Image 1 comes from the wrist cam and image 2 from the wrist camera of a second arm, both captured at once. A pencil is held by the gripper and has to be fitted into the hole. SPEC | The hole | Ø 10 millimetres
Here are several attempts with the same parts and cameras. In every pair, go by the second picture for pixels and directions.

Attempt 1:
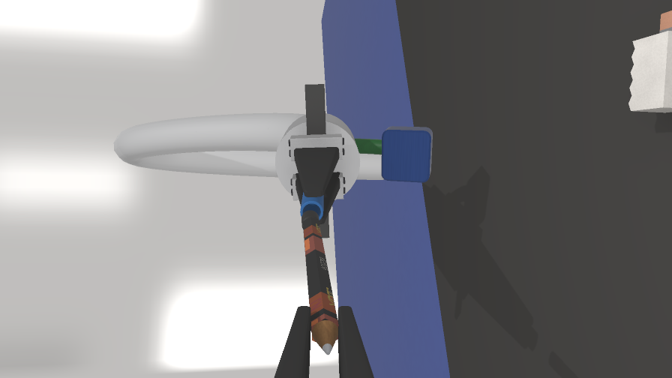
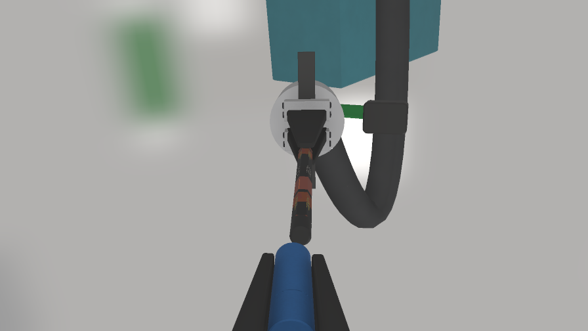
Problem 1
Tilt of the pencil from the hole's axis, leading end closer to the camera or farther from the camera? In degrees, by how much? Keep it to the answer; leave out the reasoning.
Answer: farther, 4°
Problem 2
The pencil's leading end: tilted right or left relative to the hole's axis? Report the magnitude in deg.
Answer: left, 2°
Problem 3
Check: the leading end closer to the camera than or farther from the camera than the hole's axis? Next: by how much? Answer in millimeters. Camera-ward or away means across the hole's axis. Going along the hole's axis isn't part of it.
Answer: farther, 0.3 mm
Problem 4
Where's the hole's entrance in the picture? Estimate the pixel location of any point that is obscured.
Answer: [292, 258]
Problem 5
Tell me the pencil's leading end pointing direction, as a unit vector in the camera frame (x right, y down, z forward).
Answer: [-0.04, 0.33, -0.94]
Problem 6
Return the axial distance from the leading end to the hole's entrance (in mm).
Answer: 18.3 mm

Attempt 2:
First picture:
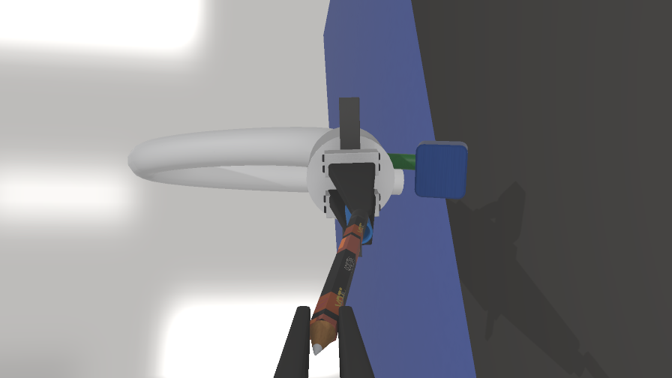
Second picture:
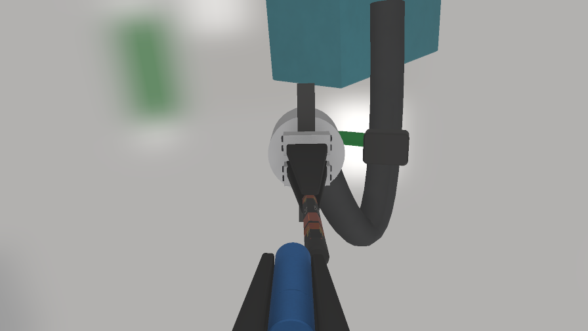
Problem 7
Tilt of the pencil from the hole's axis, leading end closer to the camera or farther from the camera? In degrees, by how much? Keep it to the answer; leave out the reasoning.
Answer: closer, 9°
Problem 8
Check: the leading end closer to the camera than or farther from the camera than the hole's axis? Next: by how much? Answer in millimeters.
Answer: farther, 0.7 mm
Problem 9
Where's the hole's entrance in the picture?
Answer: [292, 258]
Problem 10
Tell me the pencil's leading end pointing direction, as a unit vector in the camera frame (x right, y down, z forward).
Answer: [-0.01, 0.11, -0.99]
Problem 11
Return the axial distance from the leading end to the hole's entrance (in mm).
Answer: 0.9 mm

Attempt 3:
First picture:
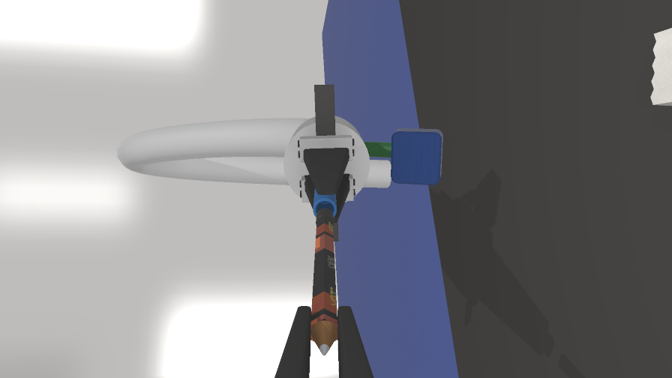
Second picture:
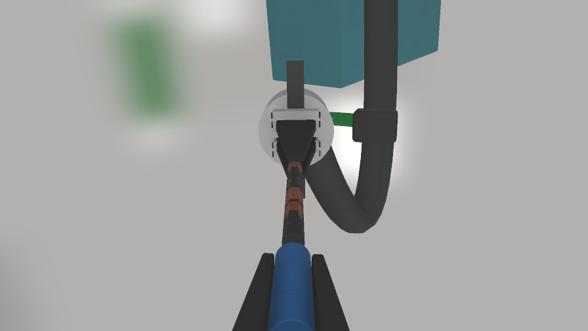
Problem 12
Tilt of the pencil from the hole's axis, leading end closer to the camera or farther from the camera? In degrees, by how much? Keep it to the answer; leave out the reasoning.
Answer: 0°
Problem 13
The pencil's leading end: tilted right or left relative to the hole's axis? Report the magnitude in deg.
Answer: 0°
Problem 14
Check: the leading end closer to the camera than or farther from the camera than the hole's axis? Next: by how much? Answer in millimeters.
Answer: 0.0 mm
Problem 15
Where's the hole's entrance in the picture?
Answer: [292, 258]
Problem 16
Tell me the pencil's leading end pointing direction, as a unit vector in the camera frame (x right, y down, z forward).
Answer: [-0.01, 0.26, -0.96]
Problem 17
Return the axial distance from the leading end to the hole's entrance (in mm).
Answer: 11.0 mm
